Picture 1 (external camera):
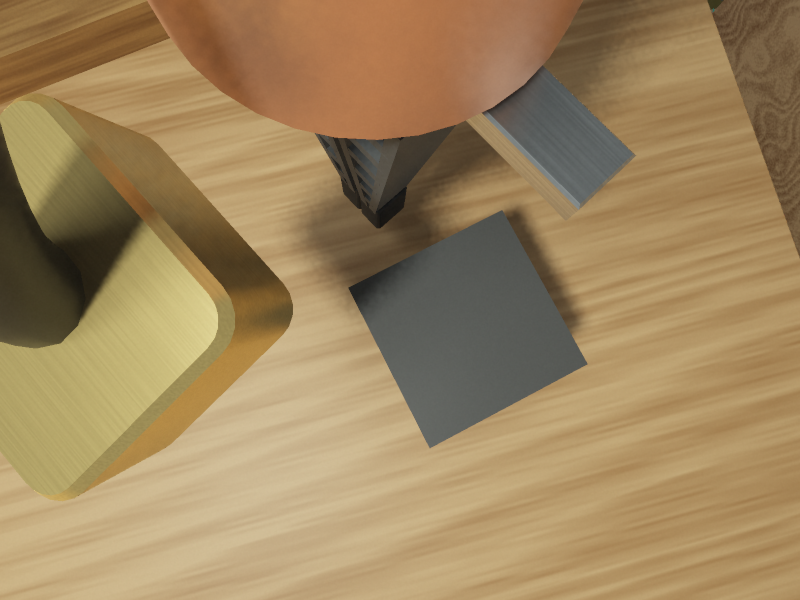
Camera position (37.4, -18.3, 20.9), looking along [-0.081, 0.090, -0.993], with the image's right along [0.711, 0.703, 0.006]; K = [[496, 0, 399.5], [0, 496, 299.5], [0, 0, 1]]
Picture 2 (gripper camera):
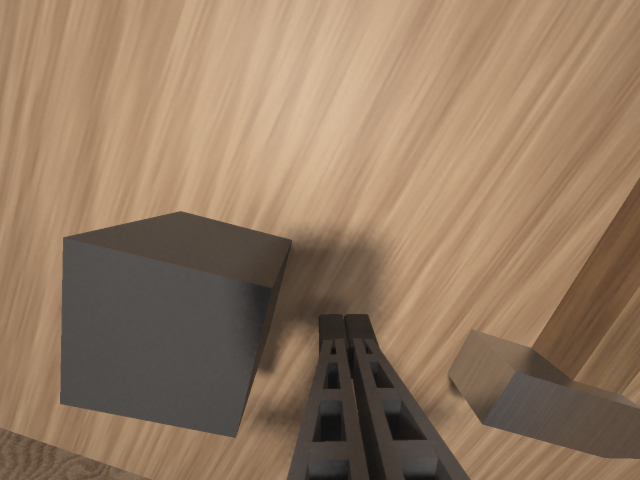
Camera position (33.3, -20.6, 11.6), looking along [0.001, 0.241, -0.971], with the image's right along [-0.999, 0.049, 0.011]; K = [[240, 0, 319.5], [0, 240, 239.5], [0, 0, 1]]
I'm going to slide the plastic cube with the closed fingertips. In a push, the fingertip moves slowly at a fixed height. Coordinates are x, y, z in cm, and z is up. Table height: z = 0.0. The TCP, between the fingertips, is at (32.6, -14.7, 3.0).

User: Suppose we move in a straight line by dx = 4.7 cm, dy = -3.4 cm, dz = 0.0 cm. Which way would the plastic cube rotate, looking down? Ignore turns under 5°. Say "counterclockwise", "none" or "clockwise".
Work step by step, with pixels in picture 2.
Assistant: The push goes from (343, 328) to (216, 253).
In picture 2, it goes mostly left.
The center of mass is at (203, 302). Projected to the push's height, it's at (200, 305).
The push's line passes above the center of mass.
Pushing left, above the center of mass, turns it counterclockwise.
Answer: counterclockwise

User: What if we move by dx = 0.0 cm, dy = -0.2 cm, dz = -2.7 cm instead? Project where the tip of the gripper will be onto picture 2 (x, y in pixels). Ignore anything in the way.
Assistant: (337, 292)

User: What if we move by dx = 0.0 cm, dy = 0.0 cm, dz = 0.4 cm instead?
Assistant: (344, 334)
